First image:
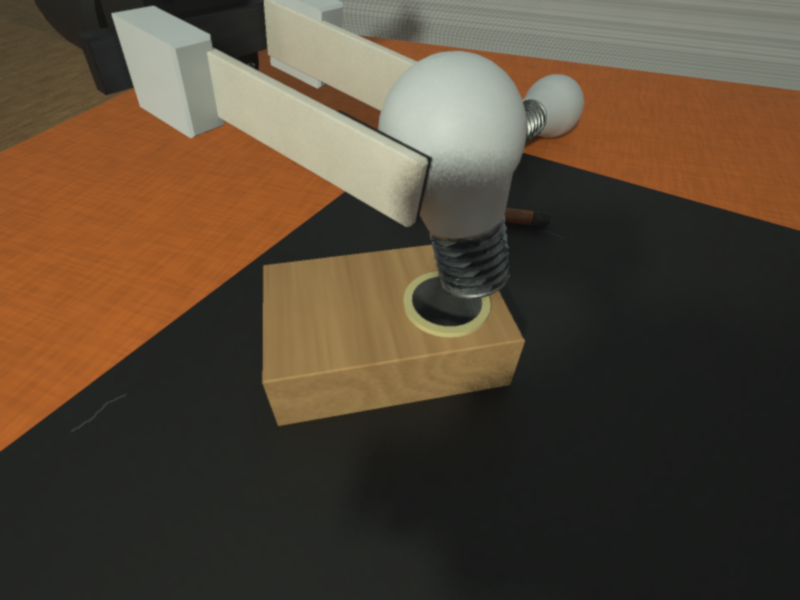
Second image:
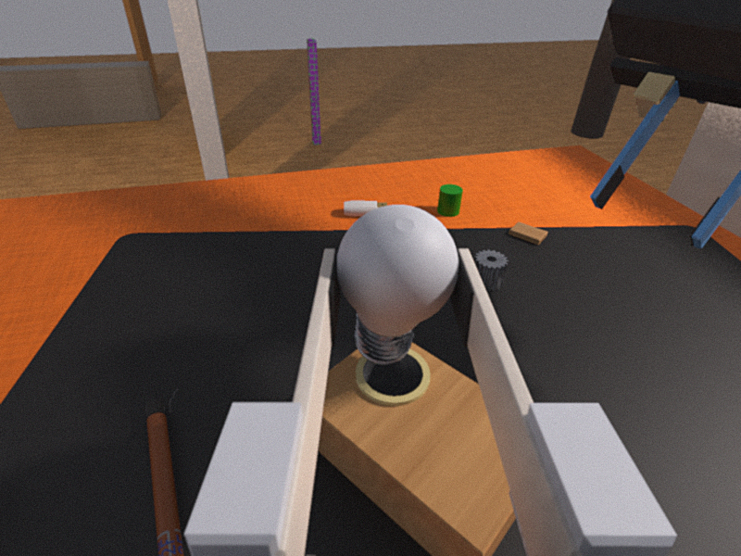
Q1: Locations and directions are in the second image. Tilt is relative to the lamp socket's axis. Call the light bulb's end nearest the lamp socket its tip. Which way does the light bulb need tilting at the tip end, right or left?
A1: Right
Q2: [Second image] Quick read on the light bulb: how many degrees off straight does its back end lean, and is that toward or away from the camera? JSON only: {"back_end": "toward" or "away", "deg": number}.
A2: {"back_end": "toward", "deg": 15.5}
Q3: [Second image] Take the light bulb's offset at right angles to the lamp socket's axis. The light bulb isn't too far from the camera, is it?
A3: Yes, it is.
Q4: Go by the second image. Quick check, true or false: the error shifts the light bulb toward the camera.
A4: False
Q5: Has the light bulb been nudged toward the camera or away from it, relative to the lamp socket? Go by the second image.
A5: Away from it
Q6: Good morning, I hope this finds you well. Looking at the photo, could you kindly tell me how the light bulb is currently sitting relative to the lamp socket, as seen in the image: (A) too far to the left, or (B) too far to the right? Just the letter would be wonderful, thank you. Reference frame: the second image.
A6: A
